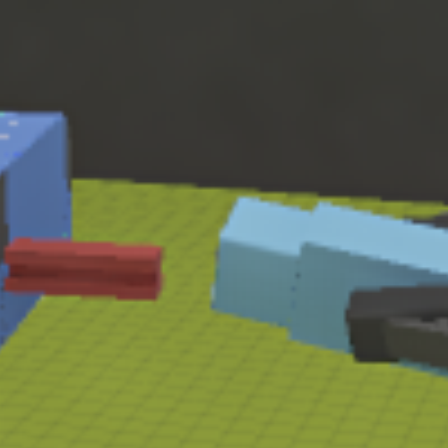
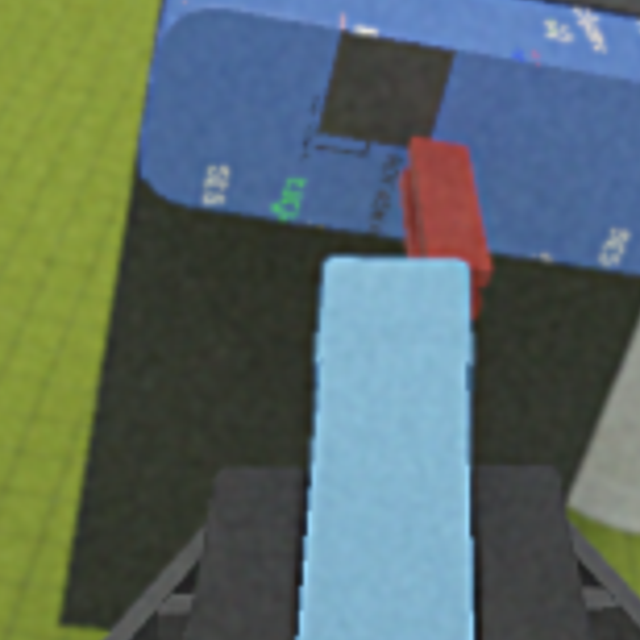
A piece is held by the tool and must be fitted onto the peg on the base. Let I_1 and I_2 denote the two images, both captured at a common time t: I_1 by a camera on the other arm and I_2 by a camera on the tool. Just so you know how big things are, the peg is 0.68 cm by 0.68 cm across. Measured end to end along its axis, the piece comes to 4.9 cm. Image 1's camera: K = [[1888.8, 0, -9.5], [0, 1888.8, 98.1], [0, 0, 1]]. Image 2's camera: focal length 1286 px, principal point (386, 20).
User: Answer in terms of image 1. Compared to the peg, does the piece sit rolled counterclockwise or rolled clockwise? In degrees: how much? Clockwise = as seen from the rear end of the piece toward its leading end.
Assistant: counterclockwise, 13.0 deg
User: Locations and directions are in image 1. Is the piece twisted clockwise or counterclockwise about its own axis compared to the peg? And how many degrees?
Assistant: counterclockwise, 13.0 deg
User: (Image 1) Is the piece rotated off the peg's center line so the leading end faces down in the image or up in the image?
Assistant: up
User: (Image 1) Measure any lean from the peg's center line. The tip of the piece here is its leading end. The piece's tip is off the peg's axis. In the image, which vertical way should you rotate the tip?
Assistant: Down
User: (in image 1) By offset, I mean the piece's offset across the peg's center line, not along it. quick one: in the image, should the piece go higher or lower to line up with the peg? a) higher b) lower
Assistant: b
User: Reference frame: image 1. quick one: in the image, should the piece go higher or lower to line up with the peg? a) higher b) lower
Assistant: b
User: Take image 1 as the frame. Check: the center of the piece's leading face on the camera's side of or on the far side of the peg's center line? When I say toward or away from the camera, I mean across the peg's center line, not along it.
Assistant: camera's side
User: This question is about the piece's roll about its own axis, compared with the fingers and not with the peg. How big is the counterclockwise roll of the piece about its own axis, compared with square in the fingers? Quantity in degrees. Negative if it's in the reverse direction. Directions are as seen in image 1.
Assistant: -0.3
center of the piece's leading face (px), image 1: (225, 252)
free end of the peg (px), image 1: (159, 273)
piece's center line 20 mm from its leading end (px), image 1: (360, 283)
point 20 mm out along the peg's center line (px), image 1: (289, 281)
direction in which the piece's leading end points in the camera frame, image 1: [-0.94, -0.20, 0.28]
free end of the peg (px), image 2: (452, 291)
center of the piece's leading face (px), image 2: (396, 305)
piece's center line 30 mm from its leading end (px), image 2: (388, 614)
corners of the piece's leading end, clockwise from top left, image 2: (324, 255), (468, 258), (463, 353), (328, 350)
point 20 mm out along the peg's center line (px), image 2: (473, 434)
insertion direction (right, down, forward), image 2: [-0.05, -0.46, 0.88]
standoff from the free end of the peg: 12 mm
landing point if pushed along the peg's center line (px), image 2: (389, 230)
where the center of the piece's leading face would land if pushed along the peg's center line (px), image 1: (147, 248)
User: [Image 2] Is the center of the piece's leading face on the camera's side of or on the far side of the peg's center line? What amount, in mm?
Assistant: camera's side, 9 mm
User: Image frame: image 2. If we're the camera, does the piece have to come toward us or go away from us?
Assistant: away from us
